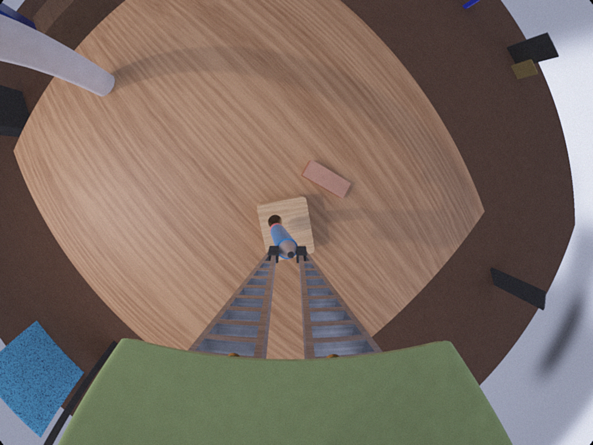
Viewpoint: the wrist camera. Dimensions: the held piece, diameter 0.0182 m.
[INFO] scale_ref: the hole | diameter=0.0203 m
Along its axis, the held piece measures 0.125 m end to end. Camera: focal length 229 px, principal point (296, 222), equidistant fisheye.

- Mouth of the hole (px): (275, 221)
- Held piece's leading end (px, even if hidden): (276, 230)
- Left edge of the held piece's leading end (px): (270, 230)
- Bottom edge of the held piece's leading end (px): (277, 236)
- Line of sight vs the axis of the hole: 11°
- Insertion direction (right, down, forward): [-0.15, -0.18, 0.97]
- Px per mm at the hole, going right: 0.7
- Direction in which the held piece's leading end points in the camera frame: [-0.17, -0.13, 0.98]

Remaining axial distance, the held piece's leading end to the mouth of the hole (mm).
Can't tell exactly from nearly end-on: about 11 to 44 mm. A look from the side would settle it.
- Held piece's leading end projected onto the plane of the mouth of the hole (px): (275, 225)
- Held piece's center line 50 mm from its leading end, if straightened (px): (280, 240)

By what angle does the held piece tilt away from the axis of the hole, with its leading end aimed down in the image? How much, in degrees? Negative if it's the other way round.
3

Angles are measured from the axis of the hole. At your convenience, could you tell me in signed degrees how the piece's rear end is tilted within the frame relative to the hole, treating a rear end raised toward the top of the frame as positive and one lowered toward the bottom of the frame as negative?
+3°

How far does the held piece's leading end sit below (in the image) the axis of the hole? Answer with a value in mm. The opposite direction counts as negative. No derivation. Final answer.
4.8

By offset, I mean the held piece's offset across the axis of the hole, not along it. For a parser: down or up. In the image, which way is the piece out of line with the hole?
down

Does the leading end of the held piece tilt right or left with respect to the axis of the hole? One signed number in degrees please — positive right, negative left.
-1

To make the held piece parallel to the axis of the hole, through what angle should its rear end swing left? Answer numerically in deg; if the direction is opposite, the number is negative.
1
